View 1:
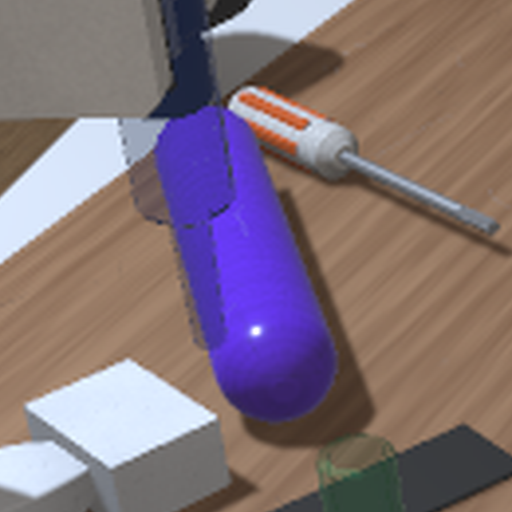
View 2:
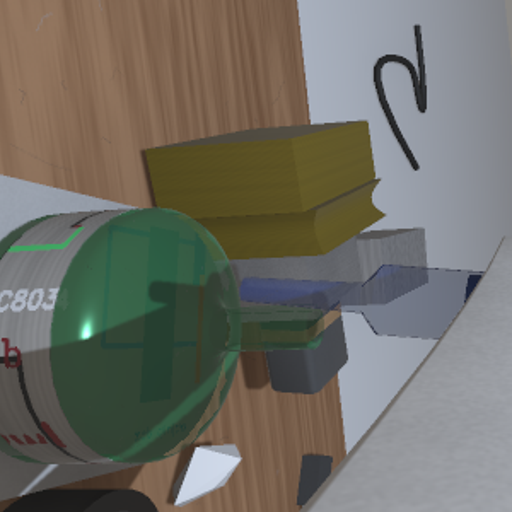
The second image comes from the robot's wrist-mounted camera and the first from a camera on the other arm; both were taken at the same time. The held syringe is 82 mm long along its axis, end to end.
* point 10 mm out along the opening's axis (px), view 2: [359, 324]
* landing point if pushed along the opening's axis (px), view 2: [230, 289]
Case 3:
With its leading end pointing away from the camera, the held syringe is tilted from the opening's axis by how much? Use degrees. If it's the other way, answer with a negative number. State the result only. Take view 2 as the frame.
-8
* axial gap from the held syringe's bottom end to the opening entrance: 2.8 mm
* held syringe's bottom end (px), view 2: [245, 289]
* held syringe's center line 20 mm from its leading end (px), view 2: [359, 297]
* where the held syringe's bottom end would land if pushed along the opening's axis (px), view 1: [213, 358]
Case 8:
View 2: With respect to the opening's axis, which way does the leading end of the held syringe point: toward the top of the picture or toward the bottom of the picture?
up
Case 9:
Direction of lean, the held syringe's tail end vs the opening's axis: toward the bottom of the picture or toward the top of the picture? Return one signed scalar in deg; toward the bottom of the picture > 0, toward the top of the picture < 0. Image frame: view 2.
7
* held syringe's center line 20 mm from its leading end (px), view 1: [189, 219]
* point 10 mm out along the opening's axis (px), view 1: [345, 384]
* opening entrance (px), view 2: [315, 326]
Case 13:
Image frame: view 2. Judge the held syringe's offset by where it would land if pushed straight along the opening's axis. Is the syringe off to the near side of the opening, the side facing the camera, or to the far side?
near
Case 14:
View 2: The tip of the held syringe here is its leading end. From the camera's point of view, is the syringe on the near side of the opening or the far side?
The near side.
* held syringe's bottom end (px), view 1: [210, 339]
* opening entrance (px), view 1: [355, 453]
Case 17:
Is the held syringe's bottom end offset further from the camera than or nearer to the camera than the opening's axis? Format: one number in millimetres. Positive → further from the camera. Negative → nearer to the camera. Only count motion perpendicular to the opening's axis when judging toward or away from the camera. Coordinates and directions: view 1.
28.7
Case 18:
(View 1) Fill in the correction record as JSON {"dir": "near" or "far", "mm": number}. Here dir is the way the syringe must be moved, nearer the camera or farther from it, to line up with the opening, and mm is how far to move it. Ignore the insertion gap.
{"dir": "near", "mm": 28.7}
